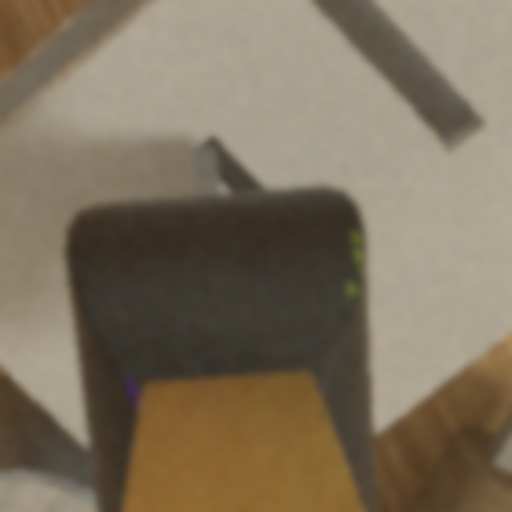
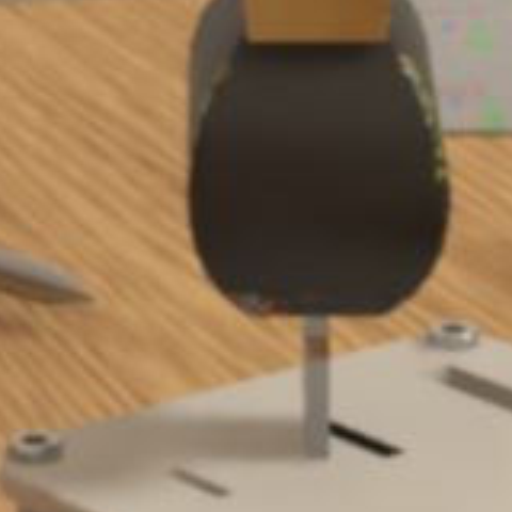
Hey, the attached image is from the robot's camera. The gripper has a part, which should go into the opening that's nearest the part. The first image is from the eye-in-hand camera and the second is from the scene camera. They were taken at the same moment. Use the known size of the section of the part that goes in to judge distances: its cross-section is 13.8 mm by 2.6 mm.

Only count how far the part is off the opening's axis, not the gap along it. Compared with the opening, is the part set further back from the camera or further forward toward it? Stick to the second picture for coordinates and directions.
Further forward

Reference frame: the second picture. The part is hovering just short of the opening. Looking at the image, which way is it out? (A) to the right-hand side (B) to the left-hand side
B

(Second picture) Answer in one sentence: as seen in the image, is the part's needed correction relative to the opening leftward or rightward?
Its needed correction is rightward.

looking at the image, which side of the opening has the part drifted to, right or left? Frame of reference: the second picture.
left

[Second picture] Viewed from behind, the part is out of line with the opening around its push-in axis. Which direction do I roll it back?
Counterclockwise

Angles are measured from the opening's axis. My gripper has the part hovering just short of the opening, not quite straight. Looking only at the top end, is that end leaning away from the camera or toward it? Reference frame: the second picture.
Toward the camera.

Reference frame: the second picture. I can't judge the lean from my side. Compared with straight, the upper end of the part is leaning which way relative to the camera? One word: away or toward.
toward
